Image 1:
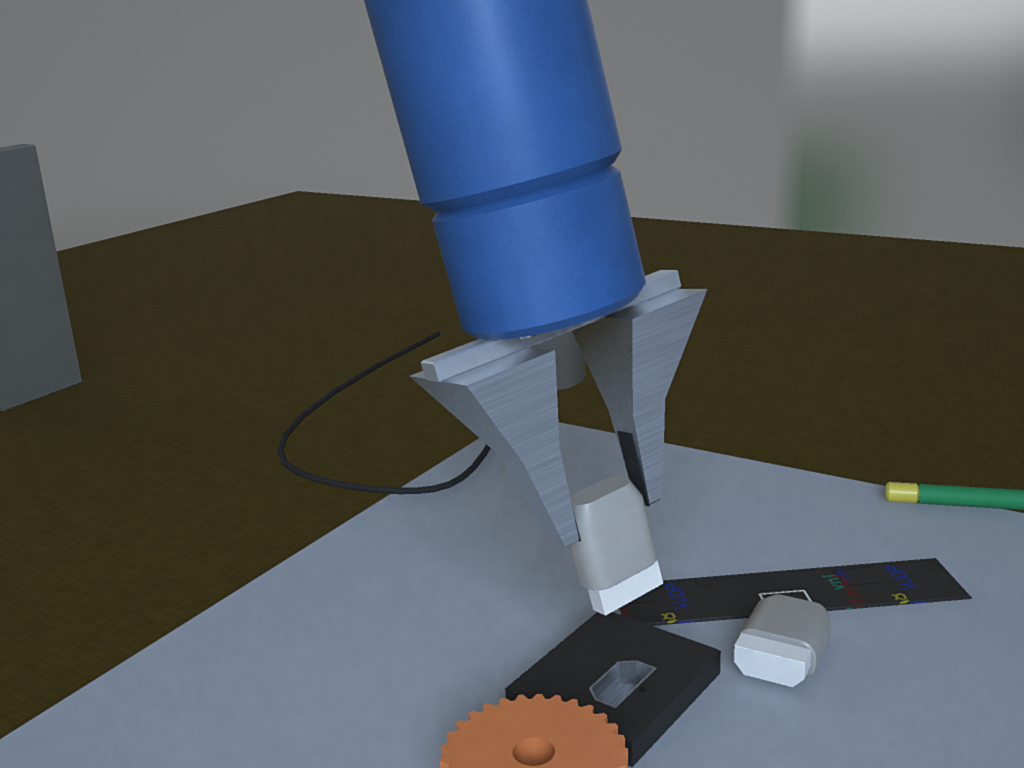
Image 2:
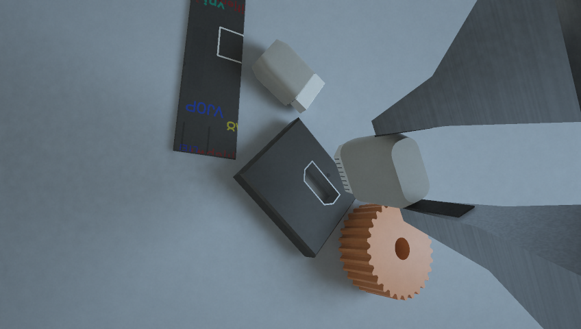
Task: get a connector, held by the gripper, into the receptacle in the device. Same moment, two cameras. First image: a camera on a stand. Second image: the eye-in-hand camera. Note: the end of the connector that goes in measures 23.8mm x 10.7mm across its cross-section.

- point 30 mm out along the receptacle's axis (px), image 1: [619, 601]
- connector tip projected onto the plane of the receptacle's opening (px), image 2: [312, 179]

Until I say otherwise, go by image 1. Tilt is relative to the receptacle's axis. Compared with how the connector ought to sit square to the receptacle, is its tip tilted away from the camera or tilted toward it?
Toward it

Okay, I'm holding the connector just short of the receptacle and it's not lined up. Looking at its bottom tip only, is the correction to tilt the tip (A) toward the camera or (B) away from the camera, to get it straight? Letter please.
B
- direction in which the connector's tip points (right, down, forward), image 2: [-0.37, 0.02, 0.93]

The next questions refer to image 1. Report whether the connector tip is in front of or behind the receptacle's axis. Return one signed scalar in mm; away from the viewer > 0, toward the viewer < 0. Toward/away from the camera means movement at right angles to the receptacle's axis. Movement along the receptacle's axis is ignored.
5.3

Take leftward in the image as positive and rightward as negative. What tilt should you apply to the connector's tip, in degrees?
13°

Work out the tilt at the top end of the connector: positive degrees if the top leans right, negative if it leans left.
-13°
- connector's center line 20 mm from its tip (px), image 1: [610, 539]
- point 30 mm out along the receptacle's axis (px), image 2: [359, 176]

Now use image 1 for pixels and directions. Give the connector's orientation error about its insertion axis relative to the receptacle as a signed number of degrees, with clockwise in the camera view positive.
20°
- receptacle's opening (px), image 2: [320, 185]
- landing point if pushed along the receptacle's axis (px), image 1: [625, 671]
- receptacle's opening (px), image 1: [620, 681]
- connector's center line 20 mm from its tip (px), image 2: [378, 170]
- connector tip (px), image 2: [348, 169]

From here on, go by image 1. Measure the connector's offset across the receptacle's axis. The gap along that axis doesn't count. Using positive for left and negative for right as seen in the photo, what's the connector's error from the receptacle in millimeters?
-1.8 mm
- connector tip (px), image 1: [624, 595]
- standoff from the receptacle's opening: 28.8 mm
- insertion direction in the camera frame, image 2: [-0.49, 0.20, 0.85]

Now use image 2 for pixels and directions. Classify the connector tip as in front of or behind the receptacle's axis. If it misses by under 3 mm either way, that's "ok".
in front

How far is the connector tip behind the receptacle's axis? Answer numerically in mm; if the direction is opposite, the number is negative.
-3.9
